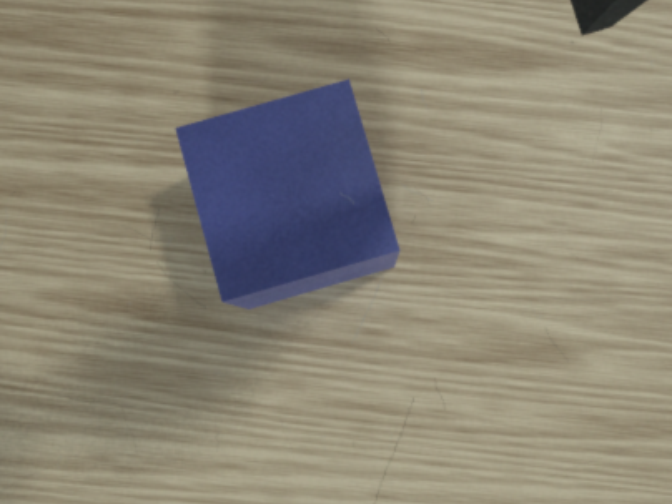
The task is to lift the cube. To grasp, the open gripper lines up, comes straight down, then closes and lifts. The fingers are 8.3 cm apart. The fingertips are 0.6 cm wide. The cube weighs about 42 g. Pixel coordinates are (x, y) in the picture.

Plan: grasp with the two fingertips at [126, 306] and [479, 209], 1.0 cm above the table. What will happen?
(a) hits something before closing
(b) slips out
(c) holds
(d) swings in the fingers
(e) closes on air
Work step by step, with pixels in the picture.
Way in: clear.
The fingers overlap it by 2.6 cm from their tips.
Width at the pads: 3.5 cm
Once gripped, the pads press on it head-on.
Weight: about 42 g
Center of mass: [294, 203], 1.1 cm horizontally from the middle of where it's gripped
The pads can hold that.
Answer: c
